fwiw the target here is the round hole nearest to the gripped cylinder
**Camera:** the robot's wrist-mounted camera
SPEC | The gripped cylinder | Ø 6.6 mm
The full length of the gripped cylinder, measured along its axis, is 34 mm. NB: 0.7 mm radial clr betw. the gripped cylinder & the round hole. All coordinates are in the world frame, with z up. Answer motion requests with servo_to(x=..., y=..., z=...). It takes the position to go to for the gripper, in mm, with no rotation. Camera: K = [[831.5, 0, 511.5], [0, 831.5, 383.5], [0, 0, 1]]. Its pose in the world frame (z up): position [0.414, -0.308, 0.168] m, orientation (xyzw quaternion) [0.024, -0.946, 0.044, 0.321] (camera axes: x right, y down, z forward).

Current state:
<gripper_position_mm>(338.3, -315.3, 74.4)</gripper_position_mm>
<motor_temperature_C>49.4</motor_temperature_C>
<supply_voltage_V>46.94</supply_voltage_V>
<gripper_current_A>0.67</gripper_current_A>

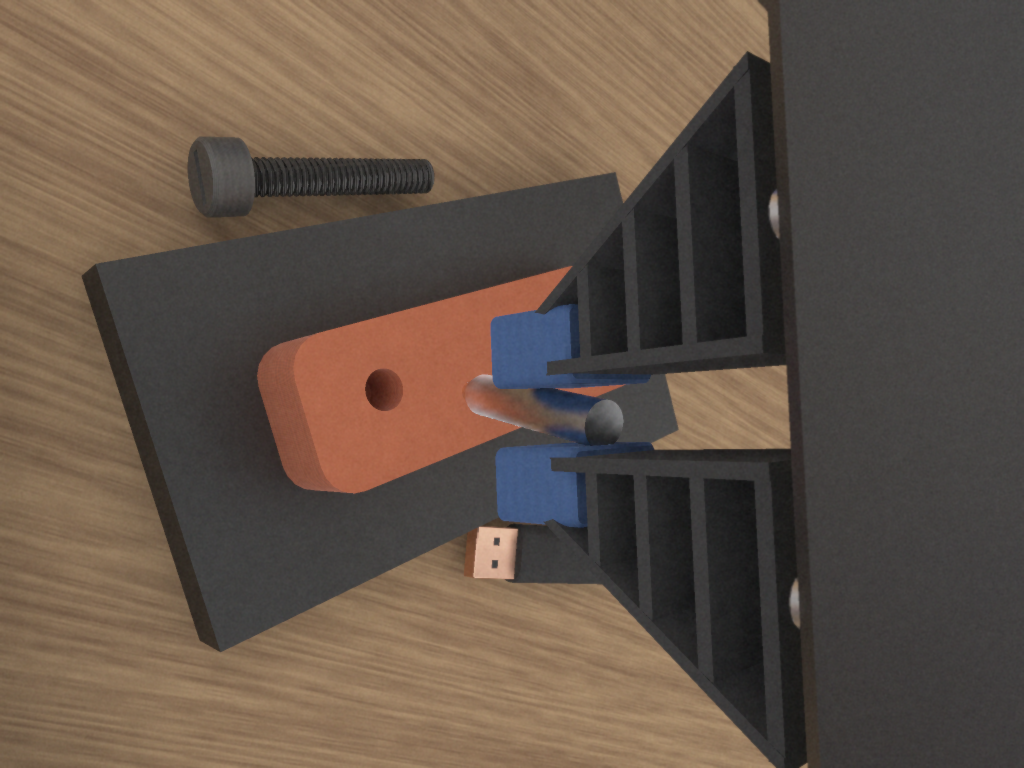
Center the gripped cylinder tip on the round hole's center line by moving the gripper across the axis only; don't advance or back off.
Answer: servo_to(x=339.9, y=-317.2, z=74.4)
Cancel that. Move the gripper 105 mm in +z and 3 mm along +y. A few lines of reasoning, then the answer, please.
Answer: Now at (338.3, -315.3, 74.4)
Move by (0.0, 3.0, 105.0)
x: 338.3 + 0.0 = 338.3
y: -315.3 + 3.0 = -312.3
z: 74.4 + 105.0 = 179.4
Answer: servo_to(x=338.3, y=-312.3, z=179.4)
